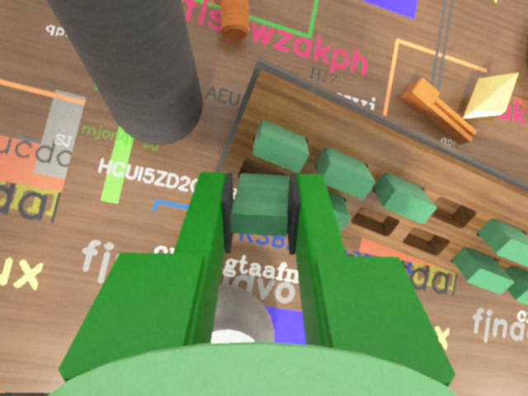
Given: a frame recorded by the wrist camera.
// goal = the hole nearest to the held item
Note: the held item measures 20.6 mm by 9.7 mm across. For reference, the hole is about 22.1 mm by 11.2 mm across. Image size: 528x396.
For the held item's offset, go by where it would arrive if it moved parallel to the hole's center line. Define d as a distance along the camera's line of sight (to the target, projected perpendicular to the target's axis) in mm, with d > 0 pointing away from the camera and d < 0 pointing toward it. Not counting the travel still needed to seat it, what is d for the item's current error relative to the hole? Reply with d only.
-1.9

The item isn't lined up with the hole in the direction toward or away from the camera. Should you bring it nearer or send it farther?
Farther

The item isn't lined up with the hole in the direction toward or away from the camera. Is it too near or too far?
Too near

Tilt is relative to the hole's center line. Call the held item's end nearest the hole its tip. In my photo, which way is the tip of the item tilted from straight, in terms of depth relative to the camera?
Toward the camera

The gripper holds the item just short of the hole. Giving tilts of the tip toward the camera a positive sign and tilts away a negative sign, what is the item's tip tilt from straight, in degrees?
+6°

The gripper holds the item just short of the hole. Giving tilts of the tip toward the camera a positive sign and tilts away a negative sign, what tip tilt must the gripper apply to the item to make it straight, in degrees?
-6°

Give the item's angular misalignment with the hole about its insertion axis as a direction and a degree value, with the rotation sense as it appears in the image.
anticlockwise 22 deg

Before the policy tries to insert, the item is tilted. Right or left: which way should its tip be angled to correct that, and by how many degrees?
Left, 2 degrees

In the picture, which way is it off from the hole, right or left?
right

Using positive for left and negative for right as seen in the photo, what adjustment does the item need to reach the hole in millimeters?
+0.9 mm
